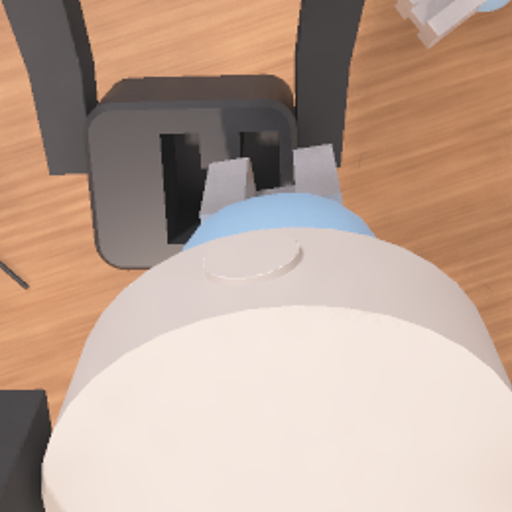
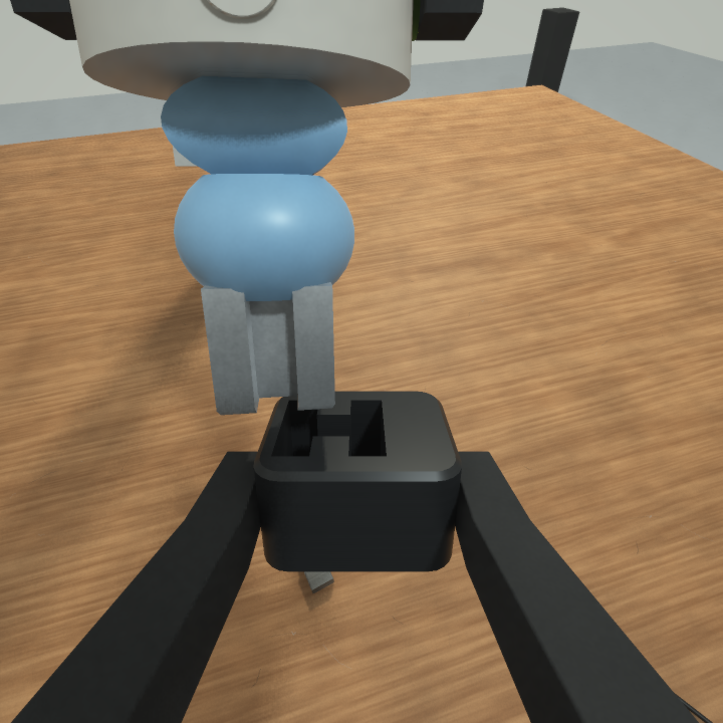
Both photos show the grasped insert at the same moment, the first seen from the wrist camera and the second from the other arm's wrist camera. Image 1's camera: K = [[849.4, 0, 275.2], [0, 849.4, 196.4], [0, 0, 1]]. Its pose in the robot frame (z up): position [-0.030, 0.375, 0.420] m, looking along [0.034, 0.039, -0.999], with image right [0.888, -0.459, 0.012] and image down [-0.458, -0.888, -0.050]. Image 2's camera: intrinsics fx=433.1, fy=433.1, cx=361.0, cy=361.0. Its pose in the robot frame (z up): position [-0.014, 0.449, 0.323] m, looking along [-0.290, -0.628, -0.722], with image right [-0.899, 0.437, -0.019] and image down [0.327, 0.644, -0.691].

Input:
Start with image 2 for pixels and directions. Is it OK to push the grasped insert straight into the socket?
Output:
No. Swing the grasped insert's tail end 3° closer to the camera, pivoting on its leading end. Roll it 8° clockwise, as seen from its tail end. Move the grasped insert 12 mm right and 3 mm closer to the camera. Then slide it straight in.
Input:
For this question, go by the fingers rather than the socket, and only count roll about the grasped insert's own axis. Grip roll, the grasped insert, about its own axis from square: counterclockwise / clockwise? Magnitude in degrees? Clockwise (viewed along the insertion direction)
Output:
Counterclockwise, 8°
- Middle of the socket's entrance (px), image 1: (222, 188)
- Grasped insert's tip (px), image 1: (280, 207)
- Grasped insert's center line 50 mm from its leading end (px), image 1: (283, 337)
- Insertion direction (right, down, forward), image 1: [0.00, -0.34, 0.94]
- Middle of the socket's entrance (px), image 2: (332, 425)
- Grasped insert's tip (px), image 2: (279, 389)
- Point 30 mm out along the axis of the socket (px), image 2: (328, 307)
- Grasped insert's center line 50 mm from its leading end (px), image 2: (262, 160)
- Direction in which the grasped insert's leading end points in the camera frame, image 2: [0.00, 0.94, 0.35]
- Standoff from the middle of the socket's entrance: 9 mm
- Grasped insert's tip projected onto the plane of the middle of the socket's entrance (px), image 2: (282, 422)
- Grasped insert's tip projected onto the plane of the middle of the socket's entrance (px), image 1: (280, 192)
